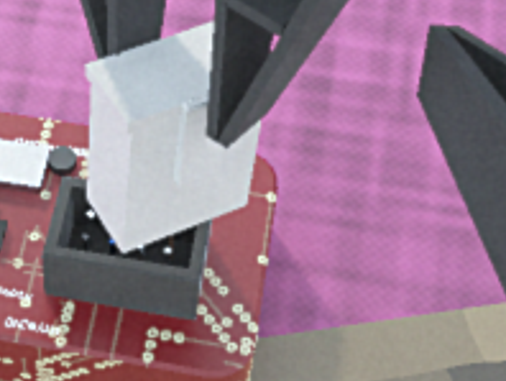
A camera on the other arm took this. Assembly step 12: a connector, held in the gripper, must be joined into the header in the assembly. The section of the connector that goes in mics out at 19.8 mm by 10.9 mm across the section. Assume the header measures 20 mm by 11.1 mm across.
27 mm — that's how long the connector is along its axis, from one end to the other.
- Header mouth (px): [128, 226]
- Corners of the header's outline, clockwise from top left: [71, 185], [200, 206], [189, 268], [56, 246]
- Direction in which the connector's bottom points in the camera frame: [-0.01, 0.69, 0.73]
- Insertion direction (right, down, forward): [0.03, 0.61, 0.80]
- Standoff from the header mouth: 11.8 mm
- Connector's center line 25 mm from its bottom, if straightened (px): [172, 93]
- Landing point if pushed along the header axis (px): [163, 246]

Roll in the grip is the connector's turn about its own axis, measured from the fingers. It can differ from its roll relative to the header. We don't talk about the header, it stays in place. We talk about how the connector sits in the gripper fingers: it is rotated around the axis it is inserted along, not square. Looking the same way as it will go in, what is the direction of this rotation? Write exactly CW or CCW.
CW

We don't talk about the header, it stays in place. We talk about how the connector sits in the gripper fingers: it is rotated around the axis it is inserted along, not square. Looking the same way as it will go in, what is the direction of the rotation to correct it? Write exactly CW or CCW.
CCW

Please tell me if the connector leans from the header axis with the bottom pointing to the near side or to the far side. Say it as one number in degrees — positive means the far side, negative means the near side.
-6

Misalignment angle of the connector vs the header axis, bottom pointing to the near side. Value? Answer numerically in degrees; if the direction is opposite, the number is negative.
6

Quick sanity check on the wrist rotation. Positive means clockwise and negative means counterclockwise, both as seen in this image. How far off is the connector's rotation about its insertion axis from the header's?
-38°

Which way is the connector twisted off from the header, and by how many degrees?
Counterclockwise, 38°

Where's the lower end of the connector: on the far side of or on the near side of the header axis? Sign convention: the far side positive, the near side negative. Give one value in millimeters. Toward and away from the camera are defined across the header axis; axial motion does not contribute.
-3.3

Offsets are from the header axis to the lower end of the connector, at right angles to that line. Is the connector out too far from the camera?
No

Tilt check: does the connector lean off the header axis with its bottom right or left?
Left

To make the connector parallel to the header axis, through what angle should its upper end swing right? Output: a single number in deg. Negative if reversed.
-2
